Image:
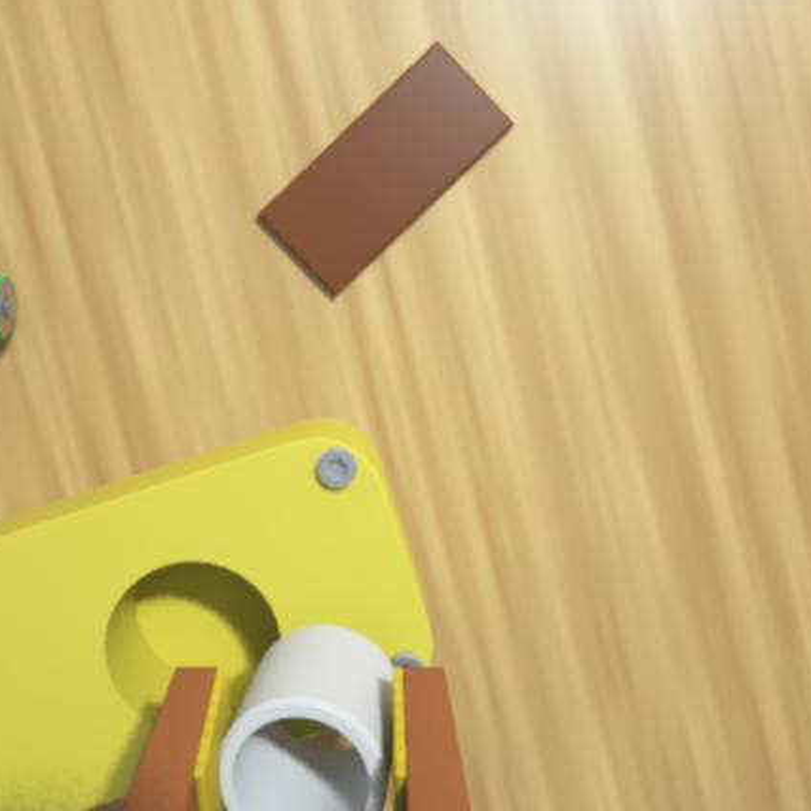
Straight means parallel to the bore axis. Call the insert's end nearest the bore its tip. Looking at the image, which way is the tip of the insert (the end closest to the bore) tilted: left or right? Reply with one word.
right

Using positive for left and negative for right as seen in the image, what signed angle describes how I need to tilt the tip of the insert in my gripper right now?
6°

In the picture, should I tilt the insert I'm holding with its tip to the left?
Yes

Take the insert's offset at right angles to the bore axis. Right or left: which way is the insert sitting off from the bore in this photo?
right

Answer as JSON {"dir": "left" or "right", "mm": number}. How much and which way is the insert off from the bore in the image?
{"dir": "right", "mm": 20.7}

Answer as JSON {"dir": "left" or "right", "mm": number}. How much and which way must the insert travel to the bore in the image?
{"dir": "left", "mm": 20.7}

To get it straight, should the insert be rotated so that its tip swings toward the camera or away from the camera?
Away from the camera

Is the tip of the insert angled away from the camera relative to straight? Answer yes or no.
no

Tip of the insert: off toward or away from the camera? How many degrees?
Toward, 6°
